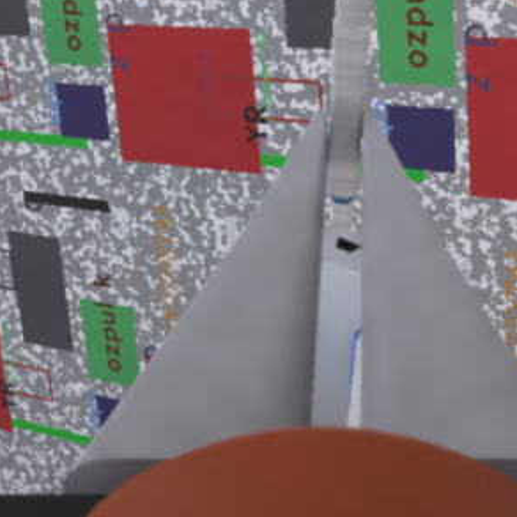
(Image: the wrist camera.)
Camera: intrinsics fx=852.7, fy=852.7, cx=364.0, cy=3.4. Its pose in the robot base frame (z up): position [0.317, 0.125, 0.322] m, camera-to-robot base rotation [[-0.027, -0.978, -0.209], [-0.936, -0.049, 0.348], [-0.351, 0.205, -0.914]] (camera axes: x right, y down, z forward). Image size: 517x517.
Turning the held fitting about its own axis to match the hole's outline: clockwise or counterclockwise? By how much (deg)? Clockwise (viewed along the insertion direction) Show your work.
Across its tip, its midline runs from [328, 224] to [351, 227]
Matched to the hole, that would run from [330, 221] to [349, 230]
So it's rolled about 24° counterclockwise
Answer: Clockwise, 24 deg
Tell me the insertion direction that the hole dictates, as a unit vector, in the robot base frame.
[-0.97, 0.09, -0.21]
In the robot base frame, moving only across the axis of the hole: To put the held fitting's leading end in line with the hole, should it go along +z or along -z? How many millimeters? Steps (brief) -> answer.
Move right ≈ 1.3 mm, along [0.00, -0.92, -0.39]
Move farther from the camera ≈ -1.4 mm, along [0.23, 0.38, -0.90]
z: 1.3 × -0.39 + -1.4 × -0.9 = 0.8 mm
Answer: +z, 0.8 mm
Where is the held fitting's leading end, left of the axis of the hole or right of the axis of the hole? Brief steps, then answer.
Tip at [340, 226], hole at [346, 245]
Gap along the axis ≈ 4.5 mm
Pushed straight in, it lands at [340, 241]
Its miss has a component of 5.7 px left
Scale that way ≈ 4.4 px/mm
Offset = 5.7 / 4.4 = 1.3 mm
Answer: Left
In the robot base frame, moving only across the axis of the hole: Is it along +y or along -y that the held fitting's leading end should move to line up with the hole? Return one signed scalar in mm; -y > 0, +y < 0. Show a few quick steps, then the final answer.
Move right ≈ 1.3 mm, along [0.00, -0.92, -0.39]
Move farther from the camera ≈ -1.4 mm, along [0.23, 0.38, -0.90]
y: 1.3 × -0.92 + -1.4 × 0.38 = -1.7 mm
Answer: 1.7
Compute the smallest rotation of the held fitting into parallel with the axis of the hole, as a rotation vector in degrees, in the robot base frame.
[-1, 0, 5]
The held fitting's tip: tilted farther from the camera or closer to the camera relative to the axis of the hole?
Farther
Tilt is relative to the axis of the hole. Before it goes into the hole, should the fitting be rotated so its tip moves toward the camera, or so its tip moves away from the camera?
It should be rotated so its tip moves toward the camera.
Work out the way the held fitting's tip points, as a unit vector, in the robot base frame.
[-0.96, 0.17, -0.21]
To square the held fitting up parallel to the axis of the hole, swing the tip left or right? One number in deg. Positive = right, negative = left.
4
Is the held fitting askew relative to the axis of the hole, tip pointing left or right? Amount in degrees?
Left, 4 deg
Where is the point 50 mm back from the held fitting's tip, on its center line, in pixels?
[351, 32]
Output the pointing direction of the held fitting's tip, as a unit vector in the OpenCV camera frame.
[-0.06, 0.89, 0.45]
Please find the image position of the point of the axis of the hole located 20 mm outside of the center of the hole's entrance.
[343, 173]
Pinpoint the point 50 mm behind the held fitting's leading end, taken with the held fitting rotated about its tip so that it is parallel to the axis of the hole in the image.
[331, 28]
